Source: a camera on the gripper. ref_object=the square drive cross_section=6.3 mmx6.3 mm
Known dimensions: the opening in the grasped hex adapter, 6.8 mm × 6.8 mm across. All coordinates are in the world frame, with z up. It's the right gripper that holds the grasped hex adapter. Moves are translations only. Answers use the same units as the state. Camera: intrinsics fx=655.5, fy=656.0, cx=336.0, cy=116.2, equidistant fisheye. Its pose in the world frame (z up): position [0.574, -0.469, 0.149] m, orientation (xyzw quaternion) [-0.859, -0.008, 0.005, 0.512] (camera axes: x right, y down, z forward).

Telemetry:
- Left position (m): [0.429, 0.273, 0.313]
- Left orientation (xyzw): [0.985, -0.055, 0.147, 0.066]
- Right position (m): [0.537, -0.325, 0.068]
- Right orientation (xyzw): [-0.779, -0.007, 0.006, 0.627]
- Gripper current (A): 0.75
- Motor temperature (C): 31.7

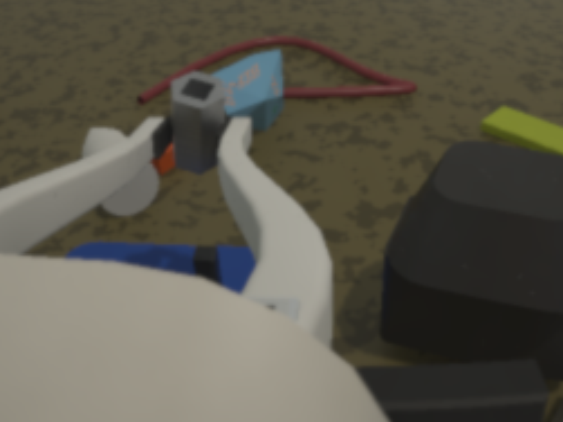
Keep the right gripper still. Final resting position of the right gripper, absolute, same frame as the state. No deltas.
[0.537, -0.325, 0.068]
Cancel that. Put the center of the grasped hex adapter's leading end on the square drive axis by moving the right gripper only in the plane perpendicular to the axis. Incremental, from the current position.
[0.000, -0.005, 0.000]
